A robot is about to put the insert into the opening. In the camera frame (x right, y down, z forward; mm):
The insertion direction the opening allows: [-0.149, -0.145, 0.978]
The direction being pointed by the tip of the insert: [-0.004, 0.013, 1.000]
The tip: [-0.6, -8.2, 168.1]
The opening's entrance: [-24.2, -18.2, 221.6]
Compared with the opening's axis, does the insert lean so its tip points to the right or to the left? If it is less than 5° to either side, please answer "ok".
right
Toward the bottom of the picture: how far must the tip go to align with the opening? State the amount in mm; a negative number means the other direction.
-2.1
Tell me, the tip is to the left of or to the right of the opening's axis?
right
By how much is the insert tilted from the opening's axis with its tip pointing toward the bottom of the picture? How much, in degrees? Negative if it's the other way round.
9
